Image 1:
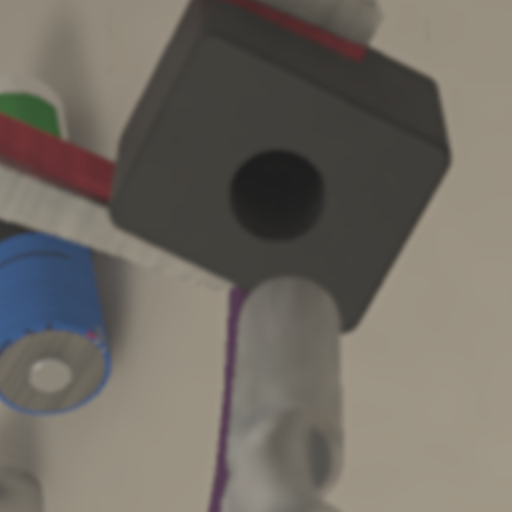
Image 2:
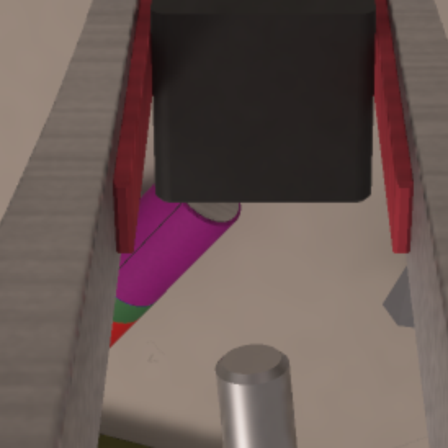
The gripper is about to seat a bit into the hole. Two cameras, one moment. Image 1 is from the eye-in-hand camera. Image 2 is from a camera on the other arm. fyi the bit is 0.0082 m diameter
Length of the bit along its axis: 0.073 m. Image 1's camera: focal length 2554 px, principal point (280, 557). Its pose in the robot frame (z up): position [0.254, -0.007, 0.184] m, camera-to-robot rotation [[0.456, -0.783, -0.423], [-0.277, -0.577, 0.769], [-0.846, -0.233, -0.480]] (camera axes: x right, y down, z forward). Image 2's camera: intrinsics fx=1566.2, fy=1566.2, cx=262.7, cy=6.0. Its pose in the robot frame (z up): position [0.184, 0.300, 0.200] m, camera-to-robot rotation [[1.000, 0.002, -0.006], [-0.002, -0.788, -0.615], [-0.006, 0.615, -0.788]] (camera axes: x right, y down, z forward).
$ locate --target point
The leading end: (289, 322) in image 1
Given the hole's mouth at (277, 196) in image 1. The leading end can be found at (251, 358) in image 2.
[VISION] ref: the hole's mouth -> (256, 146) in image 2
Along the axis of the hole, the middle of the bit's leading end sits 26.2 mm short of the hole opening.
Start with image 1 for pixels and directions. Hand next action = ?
Tilt the bit's rear end 6° further from the camera, pivoting on its leading end. Shift the bit 1 mm to the left and 1 mm nearer to the camera. Then push it straight in.
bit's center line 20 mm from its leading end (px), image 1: (287, 402)
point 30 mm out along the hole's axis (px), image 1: (279, 328)
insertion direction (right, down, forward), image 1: [-0.01, -0.48, 0.88]
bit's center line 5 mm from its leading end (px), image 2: (255, 399)
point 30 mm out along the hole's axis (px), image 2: (256, 394)
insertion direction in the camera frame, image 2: [0.00, -0.94, -0.35]
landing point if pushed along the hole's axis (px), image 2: (250, 141)
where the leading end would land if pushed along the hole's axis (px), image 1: (286, 207)

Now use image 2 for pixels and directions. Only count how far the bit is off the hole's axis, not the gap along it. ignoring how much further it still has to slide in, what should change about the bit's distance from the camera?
make it closer

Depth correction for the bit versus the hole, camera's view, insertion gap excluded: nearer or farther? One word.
nearer

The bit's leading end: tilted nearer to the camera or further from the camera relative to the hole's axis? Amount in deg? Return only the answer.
4° further

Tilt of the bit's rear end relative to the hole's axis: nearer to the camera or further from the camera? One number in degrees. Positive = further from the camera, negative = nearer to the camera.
-4

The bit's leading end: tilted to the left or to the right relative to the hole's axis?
left
